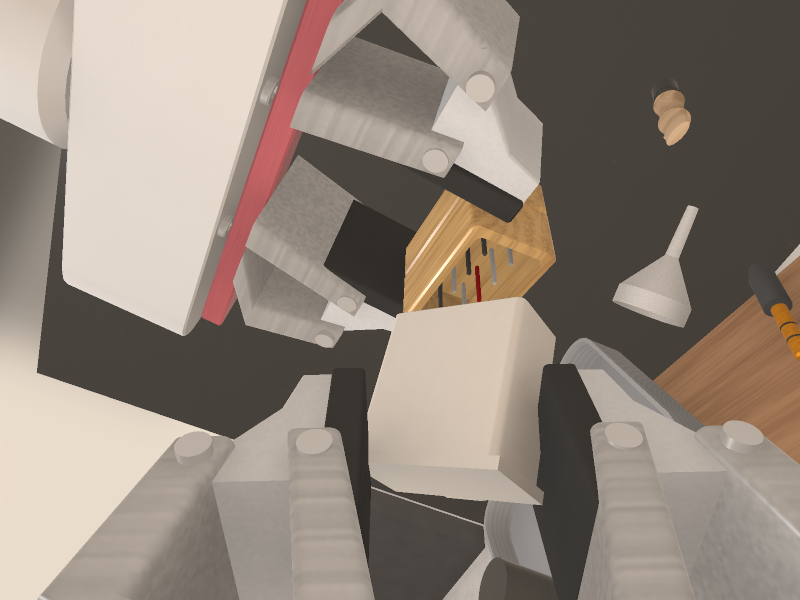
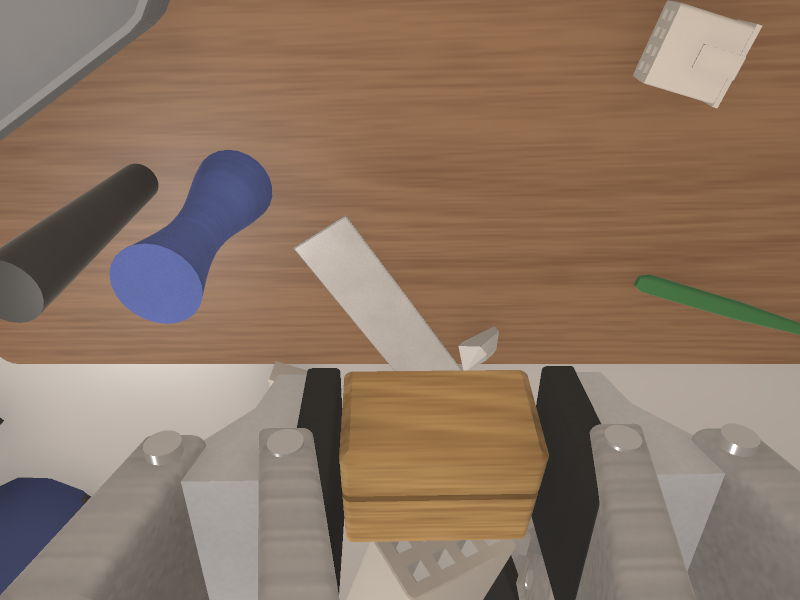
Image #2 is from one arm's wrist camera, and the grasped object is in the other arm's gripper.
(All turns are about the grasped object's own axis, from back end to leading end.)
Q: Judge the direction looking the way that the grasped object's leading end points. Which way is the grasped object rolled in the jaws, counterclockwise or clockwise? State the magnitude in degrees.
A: 35° counterclockwise

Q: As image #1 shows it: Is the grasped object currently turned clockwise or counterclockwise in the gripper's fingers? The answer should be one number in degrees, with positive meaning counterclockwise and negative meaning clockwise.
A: 35
